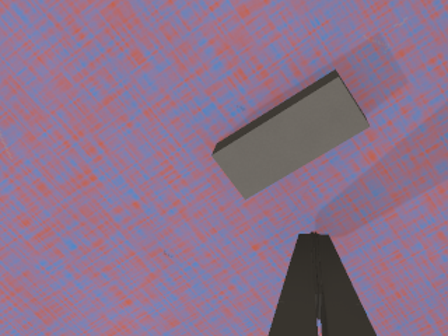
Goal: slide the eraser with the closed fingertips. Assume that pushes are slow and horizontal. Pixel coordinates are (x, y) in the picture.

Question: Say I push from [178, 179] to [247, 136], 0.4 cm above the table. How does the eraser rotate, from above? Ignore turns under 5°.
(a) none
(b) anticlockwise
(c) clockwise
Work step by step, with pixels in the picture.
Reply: In the picture, it goes mostly right.
The center of mass is at [289, 135].
The push's line passes above the center of mass.
Pushing right, above the center of mass, turns it clockwise.
Answer: c
